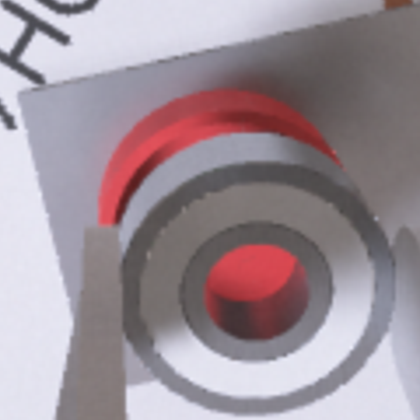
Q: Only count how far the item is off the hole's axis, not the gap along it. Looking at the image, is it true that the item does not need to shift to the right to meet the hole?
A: Yes
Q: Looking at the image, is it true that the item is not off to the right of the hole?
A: No
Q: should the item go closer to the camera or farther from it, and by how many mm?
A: farther from the camera, 4 mm
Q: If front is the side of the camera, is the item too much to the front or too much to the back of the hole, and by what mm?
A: Too much to the front, 4 mm.
